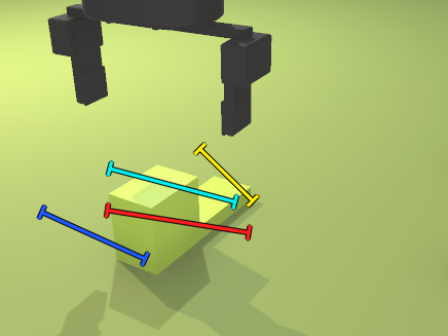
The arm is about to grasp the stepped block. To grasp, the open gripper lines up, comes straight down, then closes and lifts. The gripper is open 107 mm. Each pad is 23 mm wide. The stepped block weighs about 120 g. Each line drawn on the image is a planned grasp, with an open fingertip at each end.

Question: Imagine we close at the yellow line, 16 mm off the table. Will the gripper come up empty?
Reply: Yes
